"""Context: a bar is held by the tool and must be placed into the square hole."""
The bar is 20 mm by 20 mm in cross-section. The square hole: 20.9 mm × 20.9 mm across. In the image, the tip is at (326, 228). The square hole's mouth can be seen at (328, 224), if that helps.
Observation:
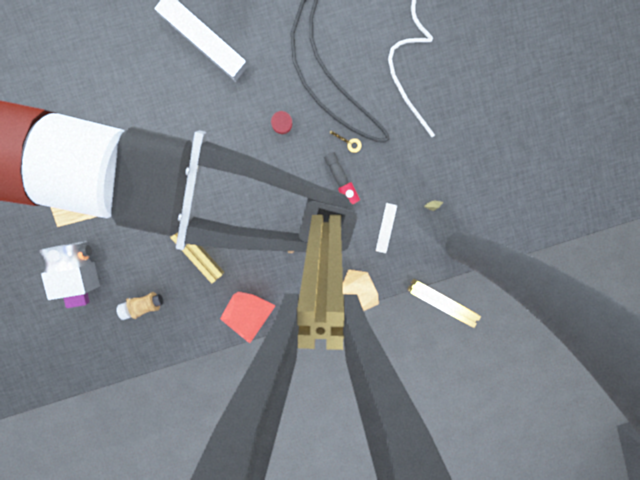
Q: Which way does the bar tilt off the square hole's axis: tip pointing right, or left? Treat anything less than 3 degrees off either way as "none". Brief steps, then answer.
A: Tip at (326, 228)
50 mm back along its center line: (324, 260)
If it were straight, that would be at (327, 252)
The difference has a component of 3.3 px left
At about 1.68 px/mm, that's 3.3 / 1.68 = 2.0 mm
Its tail end leans asin(2.0 / 50) = 2° that way, so its tip points right
Answer: none
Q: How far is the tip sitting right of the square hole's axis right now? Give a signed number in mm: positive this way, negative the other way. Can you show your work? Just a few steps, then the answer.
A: Tip at (326, 228), square hole at (328, 224)
Gap along the axis ≈ 11.7 mm
Pushed straight in, it lands at (325, 223)
Its miss has a component of 2.6 px left
Scale that way ≈ 1.33 px/mm
Offset = 2.6 / 1.33 = 2.0 mm
Answer: -2.0
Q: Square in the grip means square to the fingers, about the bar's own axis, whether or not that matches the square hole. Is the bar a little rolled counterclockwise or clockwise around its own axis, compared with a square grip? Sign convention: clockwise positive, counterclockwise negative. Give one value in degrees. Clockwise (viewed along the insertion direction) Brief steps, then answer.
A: Across its tip, its midline runs from (312, 228) to (340, 228)
Square in the fingers, that would run from (312, 228) to (340, 228)
So it's rolled about 0°
Answer: 0
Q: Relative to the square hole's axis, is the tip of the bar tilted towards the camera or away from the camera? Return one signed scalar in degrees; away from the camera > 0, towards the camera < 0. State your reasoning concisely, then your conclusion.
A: Tip at (326, 228)
50 mm back along its center line: (324, 260)
If it were straight, that would be at (327, 252)
The difference has a component of 7.7 px away from the camera
At about 1.57 px/mm, that's 7.7 / 1.57 = 4.9 mm
Its tail end leans asin(4.9 / 50) = 6° that way, so its tip points towards the camera
Answer: -6
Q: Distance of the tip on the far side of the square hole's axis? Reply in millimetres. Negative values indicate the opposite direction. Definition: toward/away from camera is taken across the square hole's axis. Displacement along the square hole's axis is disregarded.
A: -0.6
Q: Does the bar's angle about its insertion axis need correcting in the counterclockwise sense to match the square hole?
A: No.
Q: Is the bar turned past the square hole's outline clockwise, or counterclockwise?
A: counterclockwise
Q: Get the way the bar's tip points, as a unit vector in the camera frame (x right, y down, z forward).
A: [0.06, -0.40, 0.92]
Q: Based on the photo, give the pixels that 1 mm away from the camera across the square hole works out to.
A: 1.3
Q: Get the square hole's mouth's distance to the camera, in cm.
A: 28.0 cm
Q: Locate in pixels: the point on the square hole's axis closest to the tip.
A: (328, 228)
